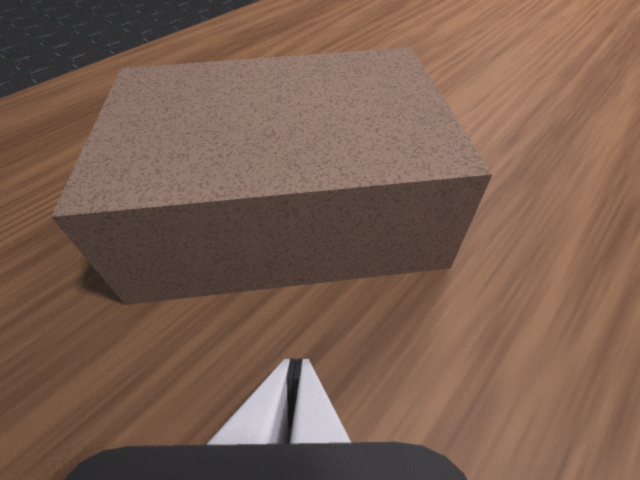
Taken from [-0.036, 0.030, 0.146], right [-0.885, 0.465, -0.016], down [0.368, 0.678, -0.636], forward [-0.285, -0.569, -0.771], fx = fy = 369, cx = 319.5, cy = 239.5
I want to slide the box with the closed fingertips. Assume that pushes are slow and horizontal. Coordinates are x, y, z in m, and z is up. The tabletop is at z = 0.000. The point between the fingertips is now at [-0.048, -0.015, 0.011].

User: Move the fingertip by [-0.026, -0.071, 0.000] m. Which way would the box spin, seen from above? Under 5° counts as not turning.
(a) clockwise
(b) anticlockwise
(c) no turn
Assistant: c

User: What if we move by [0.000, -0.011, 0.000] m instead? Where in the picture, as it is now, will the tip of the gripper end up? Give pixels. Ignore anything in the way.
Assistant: [283, 356]

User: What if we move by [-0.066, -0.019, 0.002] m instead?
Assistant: [414, 268]

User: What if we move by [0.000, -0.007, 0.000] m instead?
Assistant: [288, 363]
